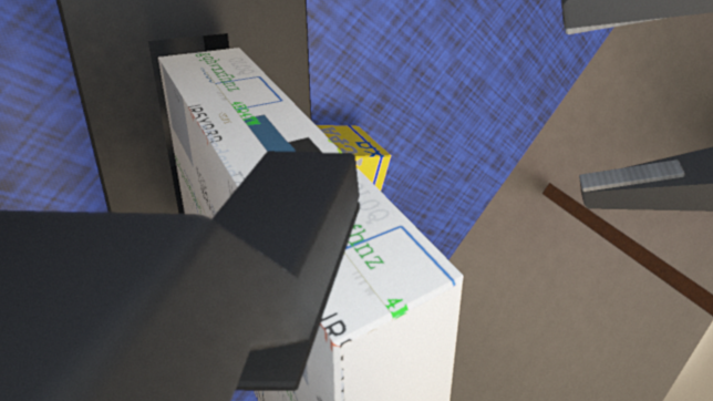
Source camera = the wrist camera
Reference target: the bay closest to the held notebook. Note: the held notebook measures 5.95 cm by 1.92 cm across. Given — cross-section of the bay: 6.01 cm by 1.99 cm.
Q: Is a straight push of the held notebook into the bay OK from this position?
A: Yes. It's lined up and straight, so guide it straight in.

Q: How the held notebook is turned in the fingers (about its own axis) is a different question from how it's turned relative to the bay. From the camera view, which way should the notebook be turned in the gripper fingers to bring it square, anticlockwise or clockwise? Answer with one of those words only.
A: anticlockwise

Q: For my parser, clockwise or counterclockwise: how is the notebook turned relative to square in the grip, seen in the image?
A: clockwise
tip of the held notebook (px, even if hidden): (212, 147)
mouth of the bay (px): (203, 130)
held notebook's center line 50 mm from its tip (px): (272, 245)
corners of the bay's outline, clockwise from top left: (148, 41), (228, 33), (246, 200), (179, 220)
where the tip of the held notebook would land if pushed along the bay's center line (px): (202, 130)
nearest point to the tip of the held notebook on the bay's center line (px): (213, 147)
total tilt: 0°
